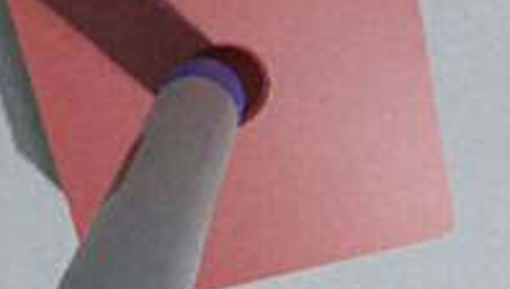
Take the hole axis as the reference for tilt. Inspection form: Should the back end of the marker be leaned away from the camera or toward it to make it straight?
The back end should be leaned 9° away from the camera.

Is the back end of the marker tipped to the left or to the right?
left

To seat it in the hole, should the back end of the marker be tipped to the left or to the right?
right

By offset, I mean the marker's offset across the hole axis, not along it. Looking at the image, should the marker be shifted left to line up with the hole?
No

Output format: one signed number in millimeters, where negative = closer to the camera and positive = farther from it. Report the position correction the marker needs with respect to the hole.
1.7

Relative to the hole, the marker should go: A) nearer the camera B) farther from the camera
B

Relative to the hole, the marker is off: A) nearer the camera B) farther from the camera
A
